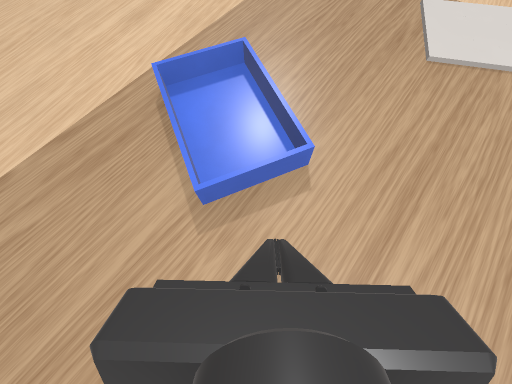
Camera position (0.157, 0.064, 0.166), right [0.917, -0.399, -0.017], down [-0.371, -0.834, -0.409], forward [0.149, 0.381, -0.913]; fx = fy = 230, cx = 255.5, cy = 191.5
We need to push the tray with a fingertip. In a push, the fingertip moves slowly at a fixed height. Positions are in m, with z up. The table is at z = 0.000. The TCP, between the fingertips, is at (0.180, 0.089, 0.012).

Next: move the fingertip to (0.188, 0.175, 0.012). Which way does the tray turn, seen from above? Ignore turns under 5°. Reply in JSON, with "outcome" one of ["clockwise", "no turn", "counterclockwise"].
{"outcome": "no turn"}

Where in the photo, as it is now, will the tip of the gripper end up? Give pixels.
(239, 141)

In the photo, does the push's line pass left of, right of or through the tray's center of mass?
Through it

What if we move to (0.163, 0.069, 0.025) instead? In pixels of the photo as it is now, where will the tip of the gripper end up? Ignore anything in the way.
(266, 283)

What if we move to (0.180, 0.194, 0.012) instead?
(221, 128)

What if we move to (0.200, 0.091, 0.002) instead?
(299, 232)
